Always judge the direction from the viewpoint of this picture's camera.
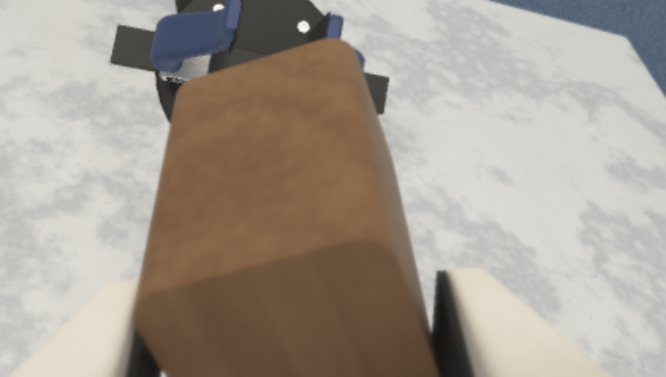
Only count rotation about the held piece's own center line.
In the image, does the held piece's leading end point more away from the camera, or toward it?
Away
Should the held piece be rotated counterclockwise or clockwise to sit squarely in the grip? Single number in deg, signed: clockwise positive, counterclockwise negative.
16.9
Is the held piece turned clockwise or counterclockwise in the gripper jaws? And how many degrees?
Counterclockwise, 16.9 degrees
